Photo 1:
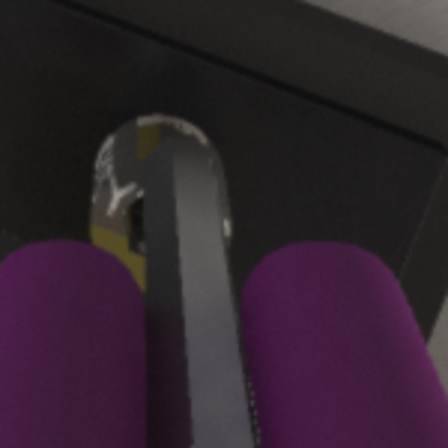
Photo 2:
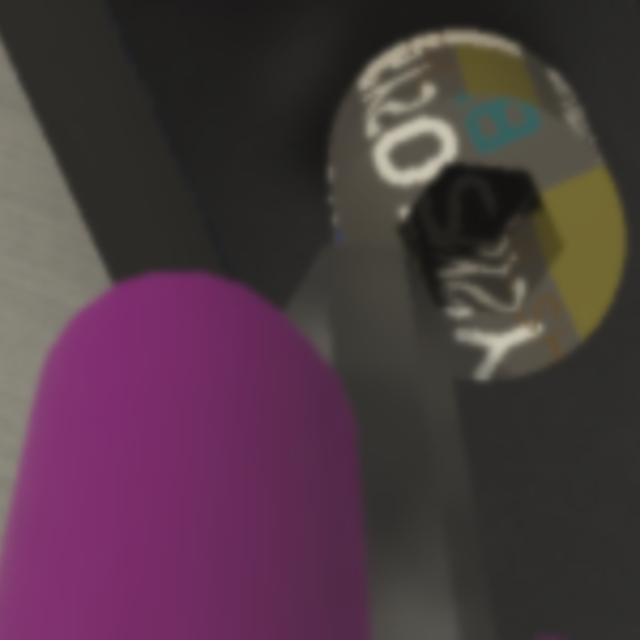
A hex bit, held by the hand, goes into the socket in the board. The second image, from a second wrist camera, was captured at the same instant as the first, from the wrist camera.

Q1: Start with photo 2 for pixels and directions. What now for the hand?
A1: Twist the hex bit 5° clockwise, as seen from its back end. Move the hex bit 7 mm right and 2 mm closer to the camera. Then guide it straight in.
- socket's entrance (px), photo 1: [160, 225]
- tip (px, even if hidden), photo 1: [180, 169]
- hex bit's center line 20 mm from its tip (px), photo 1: [189, 271]
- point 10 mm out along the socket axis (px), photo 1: [162, 278]
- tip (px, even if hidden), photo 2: [362, 309]
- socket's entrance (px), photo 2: [480, 238]
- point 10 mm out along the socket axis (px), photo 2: [501, 321]
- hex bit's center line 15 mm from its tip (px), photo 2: [376, 454]
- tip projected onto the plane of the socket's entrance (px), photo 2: [361, 299]
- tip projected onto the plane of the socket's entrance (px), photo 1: [179, 164]
